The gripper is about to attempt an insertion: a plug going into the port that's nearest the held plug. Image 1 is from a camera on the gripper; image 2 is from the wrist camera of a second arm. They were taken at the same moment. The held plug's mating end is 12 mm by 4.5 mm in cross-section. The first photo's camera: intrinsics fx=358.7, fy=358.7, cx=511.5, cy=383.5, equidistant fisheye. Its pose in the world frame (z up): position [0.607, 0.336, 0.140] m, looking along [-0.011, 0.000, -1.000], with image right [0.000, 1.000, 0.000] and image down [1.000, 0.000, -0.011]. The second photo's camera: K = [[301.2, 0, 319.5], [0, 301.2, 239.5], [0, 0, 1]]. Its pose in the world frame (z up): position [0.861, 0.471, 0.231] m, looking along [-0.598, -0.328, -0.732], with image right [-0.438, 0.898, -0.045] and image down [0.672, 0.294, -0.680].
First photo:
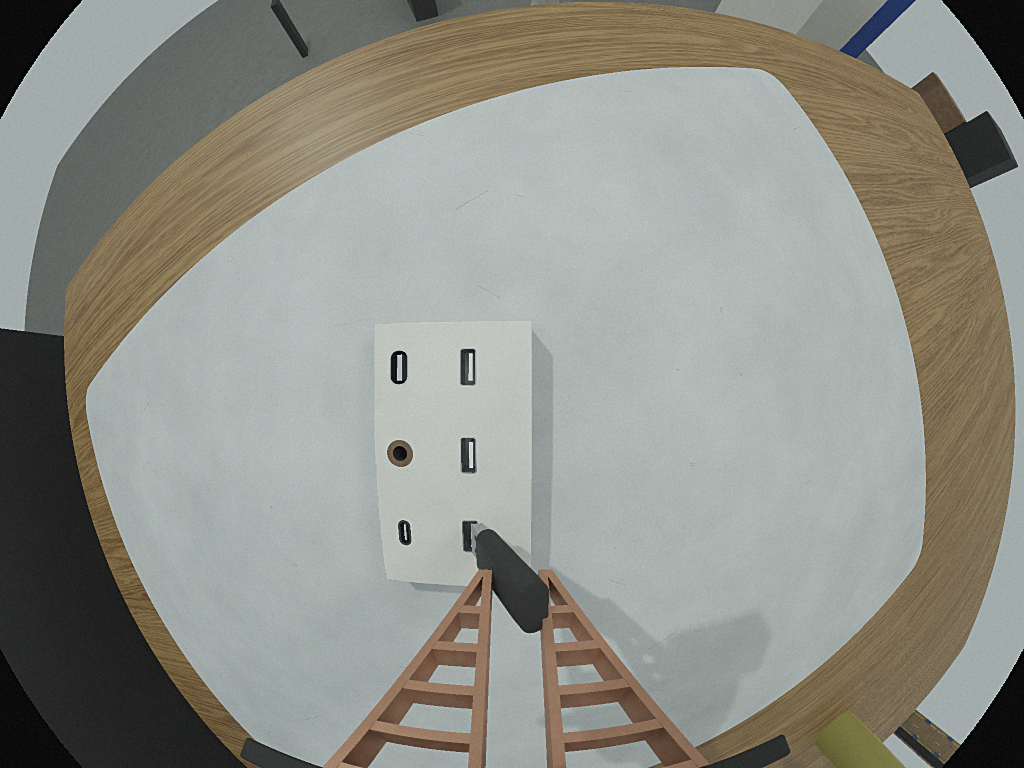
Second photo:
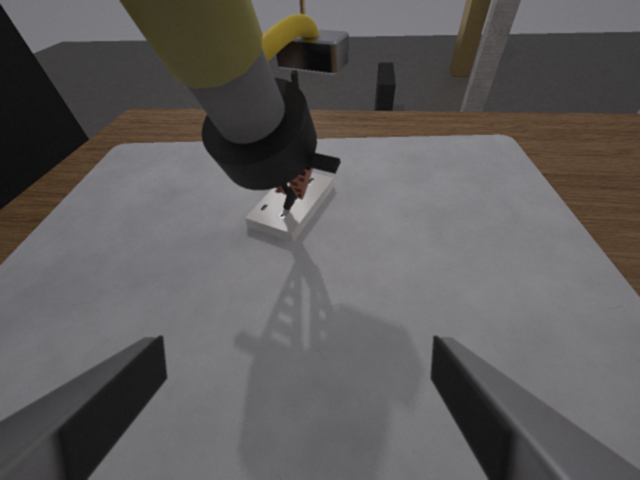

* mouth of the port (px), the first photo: [470, 536]
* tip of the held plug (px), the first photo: [477, 538]
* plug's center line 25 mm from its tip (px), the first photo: [499, 566]
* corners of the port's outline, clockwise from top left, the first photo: [462, 521], [476, 521], [477, 551], [464, 551]
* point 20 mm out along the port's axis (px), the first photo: [463, 560]
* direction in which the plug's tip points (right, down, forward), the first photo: [-0.36, 0.04, 0.93]
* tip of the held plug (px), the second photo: [286, 212]
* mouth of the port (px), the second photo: [284, 213]
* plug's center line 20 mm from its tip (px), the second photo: [290, 200]
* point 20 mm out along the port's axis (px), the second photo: [281, 199]
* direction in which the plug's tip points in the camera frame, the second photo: [-0.29, 0.55, 0.78]
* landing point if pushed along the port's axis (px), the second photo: [286, 213]
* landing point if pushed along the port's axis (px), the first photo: [477, 535]
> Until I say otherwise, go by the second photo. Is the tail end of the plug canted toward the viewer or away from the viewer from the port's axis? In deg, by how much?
12° toward
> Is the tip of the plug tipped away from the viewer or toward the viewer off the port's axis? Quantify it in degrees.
12° away
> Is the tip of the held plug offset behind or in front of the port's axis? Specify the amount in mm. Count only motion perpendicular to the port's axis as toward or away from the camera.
1.3 mm in front
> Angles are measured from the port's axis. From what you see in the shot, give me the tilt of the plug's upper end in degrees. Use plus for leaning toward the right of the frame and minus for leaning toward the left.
18°
